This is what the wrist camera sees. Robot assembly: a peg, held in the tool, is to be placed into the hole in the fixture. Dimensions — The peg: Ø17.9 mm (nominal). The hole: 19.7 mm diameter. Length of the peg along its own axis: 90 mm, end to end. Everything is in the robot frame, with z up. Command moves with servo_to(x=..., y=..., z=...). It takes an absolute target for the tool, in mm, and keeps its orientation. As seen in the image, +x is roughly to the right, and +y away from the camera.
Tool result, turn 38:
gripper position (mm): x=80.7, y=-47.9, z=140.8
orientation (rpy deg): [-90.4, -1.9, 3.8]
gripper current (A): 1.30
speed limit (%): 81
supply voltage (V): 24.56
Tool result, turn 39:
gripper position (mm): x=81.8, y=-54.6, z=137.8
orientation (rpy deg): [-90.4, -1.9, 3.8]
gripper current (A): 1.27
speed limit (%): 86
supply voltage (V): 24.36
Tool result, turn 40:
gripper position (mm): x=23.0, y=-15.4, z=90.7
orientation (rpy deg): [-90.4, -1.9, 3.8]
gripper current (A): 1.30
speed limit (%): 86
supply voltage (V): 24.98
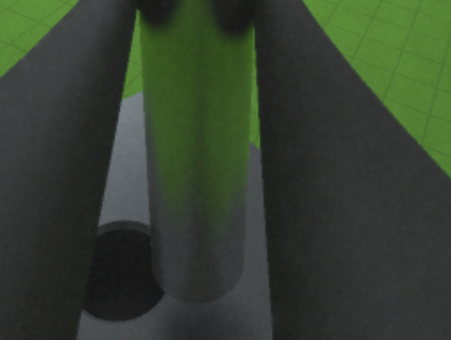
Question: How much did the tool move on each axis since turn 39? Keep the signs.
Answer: x=-58.8, y=39.2, z=-47.1
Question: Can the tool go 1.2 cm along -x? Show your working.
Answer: Now at x=23.0, y=-15.4, z=90.7
Move by x=-12.0, y=0.0, z=0.0
x: 23.0 - 12.0 = 11.0
y: -15.4 + 0.0 = -15.4
z: 90.7 + 0.0 = 90.7
=> servo_to(x=11.0, y=-15.4, z=90.7)
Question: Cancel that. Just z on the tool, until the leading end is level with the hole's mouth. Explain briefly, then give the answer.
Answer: Now at x=23.0, y=-15.4, z=90.7
Move by x=0.0, y=0.0, z=-7.4
x: 23.0 + 0.0 = 23.0
y: -15.4 + 0.0 = -15.4
z: 90.7 - 7.4 = 83.3
=> servo_to(x=23.0, y=-15.4, z=83.3)
